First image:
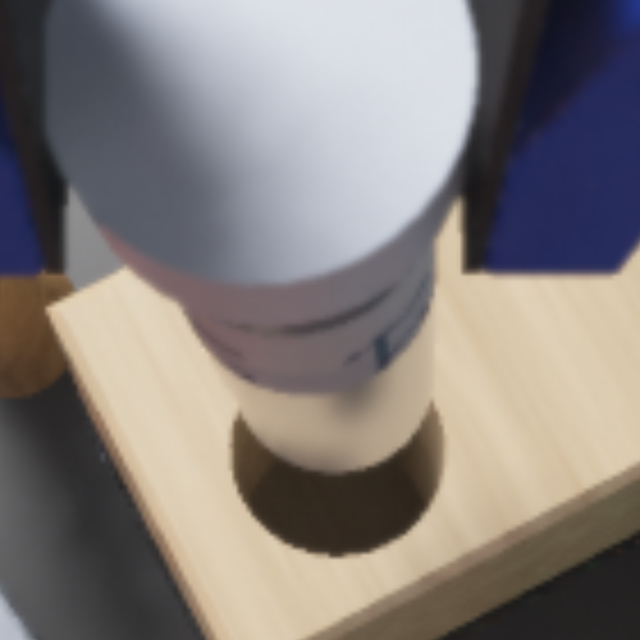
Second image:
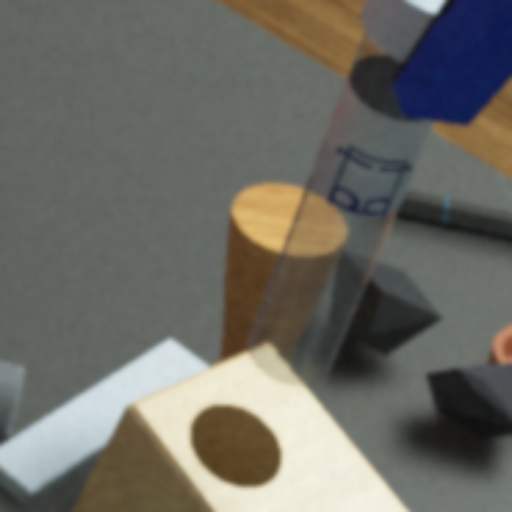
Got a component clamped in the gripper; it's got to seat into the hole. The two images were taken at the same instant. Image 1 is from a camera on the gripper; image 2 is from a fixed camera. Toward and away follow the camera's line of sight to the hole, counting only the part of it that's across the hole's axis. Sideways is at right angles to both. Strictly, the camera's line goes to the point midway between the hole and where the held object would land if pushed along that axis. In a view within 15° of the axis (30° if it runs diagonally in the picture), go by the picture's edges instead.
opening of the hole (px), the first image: (337, 449)
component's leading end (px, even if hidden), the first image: (334, 373)
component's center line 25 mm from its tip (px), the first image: (322, 328)
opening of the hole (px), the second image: (236, 445)
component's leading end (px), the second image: (287, 355)
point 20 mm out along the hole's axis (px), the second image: (267, 390)
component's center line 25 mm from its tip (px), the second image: (320, 275)
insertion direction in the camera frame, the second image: [-0.27, 0.75, 0.61]
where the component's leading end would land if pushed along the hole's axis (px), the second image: (236, 443)
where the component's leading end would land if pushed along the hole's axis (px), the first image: (333, 448)
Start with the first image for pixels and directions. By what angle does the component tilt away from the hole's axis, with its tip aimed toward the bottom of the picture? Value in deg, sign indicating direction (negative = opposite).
-5
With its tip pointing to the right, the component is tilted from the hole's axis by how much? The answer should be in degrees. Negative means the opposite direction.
+2
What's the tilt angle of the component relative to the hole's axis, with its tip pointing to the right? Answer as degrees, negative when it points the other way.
+2
